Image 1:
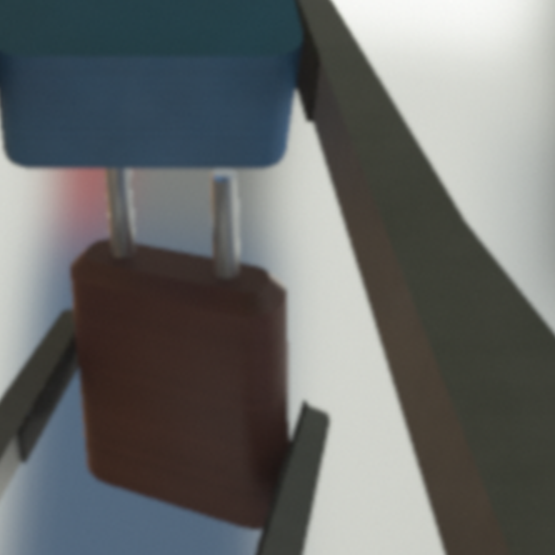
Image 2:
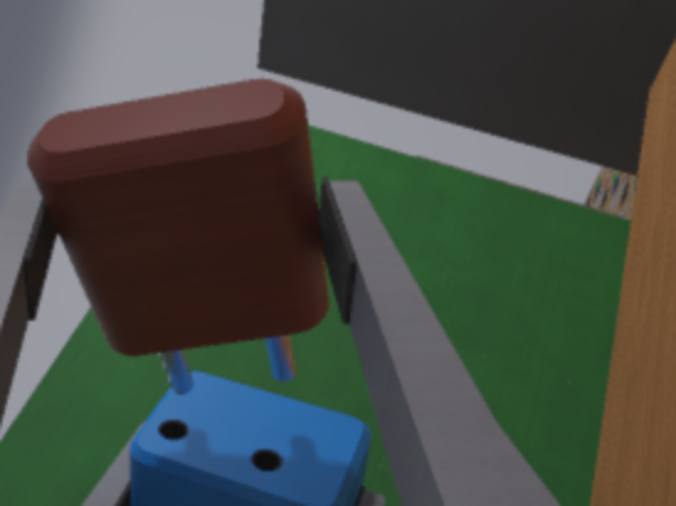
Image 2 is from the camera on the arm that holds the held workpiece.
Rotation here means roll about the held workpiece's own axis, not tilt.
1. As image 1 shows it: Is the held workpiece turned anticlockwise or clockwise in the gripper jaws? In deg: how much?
2° clockwise

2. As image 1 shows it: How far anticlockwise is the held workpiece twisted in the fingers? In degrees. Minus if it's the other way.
-2

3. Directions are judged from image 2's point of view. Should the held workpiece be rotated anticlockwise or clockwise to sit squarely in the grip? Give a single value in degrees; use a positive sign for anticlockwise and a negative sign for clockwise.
-2

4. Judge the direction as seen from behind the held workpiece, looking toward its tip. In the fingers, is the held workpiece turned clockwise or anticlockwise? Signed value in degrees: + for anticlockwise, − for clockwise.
2

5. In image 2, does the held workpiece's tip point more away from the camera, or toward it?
away
